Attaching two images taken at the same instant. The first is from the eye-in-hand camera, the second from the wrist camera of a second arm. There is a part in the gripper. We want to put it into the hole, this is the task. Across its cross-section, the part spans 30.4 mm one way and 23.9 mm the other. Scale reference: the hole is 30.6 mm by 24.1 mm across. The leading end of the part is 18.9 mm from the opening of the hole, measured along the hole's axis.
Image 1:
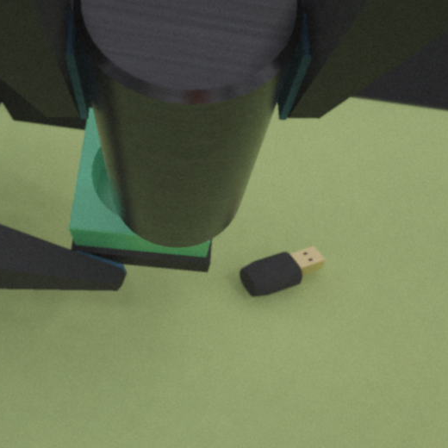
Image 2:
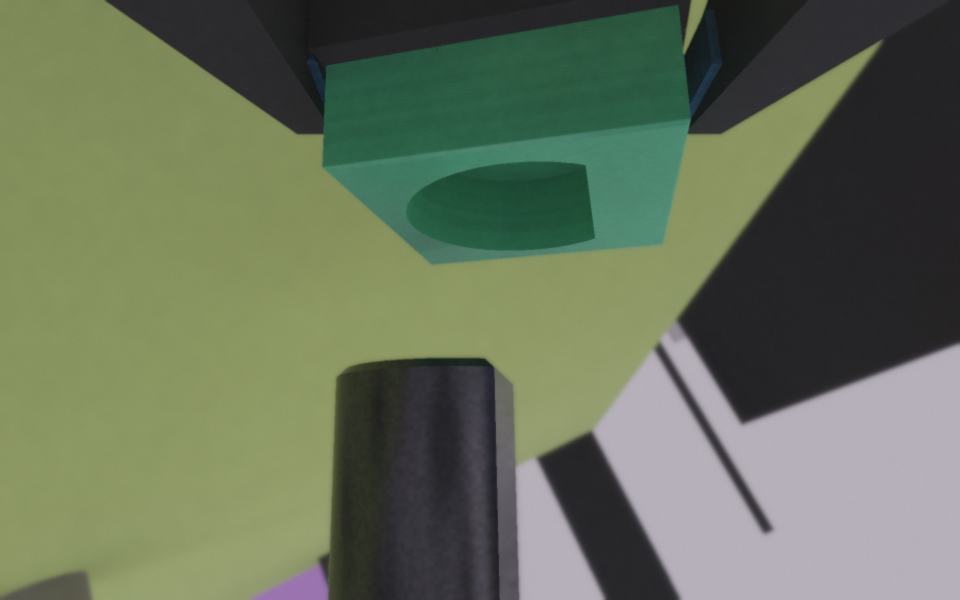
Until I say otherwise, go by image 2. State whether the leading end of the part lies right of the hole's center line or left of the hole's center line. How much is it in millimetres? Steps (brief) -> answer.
Leading end at [445, 370], hole at [523, 214]
Gap along the axis ≈ 18.9 mm
Pushed straight in, it lands at [444, 244]
Its miss has a component of 79.5 px left
Scale that way ≈ 7.1 px/mm
Offset = 79.5 / 7.1 = 11.2 mm
Answer: 11.2 mm left
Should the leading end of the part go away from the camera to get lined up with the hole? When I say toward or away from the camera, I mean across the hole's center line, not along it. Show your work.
Image 2: leading end at [445, 370], hole at [523, 214]
Image 1: leading end at [176, 188], hole at [147, 171]
Let g be the gap along the axis, d the offset away from image 2's camera, and s the offset to the right in image 2
s ≈ -11.2 mm
In image 2 it looks 21.5 mm out along the axis: 0.93 g + 0.36 d + 0.03 s = 21.5
In image 1 it looks 6.7 mm across the axis (right is positive): 0.93 d + 0.36 s = 6.7
Solving: g = 19.0 mm, d = 11.5 mm
Answer: no
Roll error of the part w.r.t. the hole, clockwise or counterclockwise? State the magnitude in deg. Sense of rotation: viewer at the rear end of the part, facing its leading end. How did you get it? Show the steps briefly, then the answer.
Across its leading end, its midline runs from [373, 372] to [519, 367]
Matched to the hole, that would run from [375, 373] to [518, 367]
So it's rolled about 5° clockwise
Answer: 5° clockwise
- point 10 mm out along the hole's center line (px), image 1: [146, 153]
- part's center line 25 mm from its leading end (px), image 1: [180, 128]
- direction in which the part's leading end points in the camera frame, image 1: [-0.04, 0.31, 0.95]
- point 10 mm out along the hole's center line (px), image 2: [526, 288]
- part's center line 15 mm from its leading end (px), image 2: [445, 479]
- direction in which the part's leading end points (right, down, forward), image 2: [-0.02, -0.97, 0.22]
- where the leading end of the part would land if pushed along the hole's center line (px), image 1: [174, 219]
